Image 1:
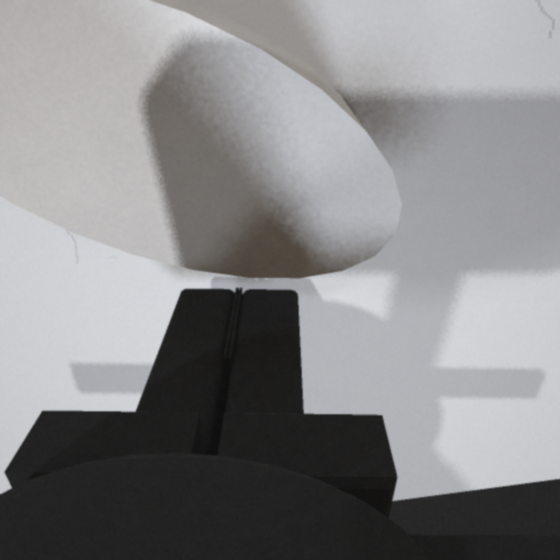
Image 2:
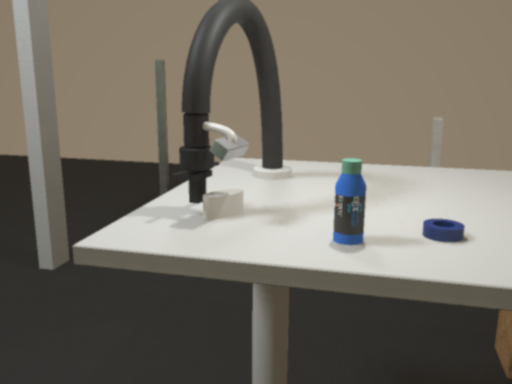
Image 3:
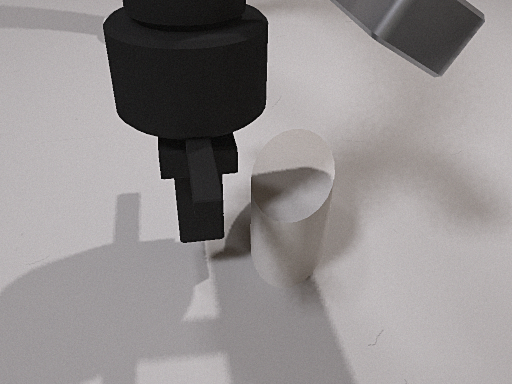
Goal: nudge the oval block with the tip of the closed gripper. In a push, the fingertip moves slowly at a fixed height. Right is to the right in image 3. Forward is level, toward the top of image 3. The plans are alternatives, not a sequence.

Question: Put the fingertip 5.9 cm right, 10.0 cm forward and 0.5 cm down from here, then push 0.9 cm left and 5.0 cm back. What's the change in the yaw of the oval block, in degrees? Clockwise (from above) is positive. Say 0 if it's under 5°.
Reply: 0

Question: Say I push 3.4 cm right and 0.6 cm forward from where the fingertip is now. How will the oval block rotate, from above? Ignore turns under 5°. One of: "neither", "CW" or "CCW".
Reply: CCW

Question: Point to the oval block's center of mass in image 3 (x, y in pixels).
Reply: (291, 201)

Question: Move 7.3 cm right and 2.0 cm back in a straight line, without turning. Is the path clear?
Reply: No.

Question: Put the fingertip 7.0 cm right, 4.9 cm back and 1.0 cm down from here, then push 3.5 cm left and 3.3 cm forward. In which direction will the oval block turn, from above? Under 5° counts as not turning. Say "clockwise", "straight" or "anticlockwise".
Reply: clockwise

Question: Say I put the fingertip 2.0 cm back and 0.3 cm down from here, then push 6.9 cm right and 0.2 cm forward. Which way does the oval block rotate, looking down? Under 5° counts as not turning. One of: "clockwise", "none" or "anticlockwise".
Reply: anticlockwise

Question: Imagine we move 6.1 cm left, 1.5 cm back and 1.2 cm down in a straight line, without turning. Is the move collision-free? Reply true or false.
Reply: true

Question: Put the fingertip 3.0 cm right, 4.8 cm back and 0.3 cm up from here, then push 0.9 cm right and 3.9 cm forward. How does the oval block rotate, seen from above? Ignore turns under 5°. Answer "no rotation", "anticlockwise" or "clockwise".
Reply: no rotation

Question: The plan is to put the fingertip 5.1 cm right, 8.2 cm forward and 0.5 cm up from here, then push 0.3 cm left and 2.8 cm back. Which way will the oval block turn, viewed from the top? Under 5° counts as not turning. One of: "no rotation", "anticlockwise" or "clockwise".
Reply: no rotation
